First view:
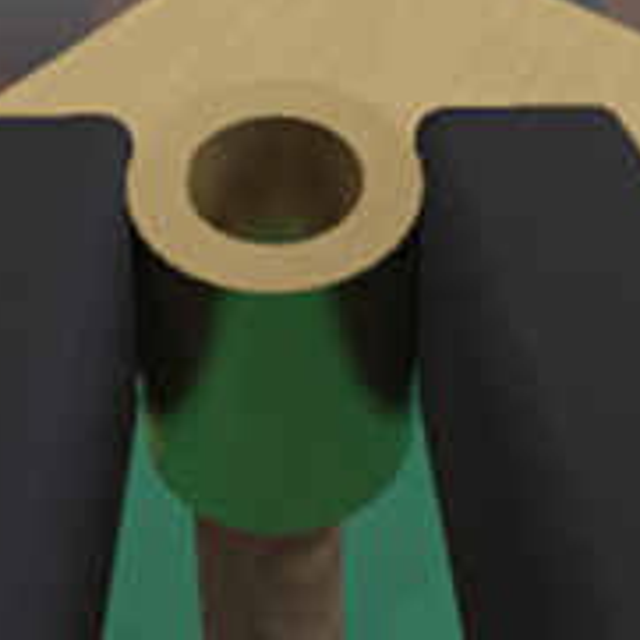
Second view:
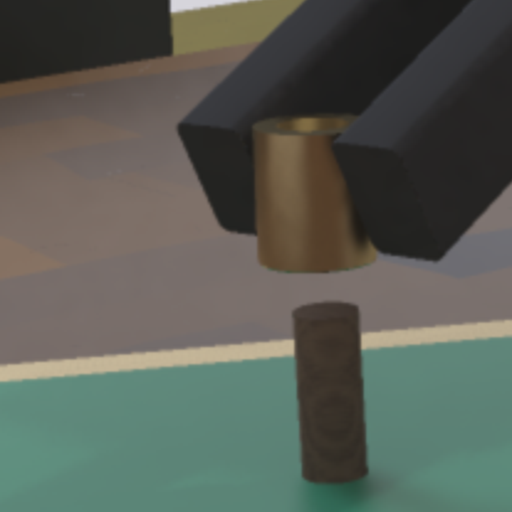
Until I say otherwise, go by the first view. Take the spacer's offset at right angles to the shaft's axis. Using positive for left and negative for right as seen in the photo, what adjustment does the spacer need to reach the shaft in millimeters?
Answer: +0.9 mm
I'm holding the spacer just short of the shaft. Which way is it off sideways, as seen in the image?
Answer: Right.
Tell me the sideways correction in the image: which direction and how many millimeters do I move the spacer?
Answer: Left, 0.9 mm
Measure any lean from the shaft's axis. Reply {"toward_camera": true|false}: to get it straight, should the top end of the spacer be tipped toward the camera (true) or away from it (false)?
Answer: {"toward_camera": false}
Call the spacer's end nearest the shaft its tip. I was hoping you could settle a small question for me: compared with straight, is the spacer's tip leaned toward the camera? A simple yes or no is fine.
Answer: No
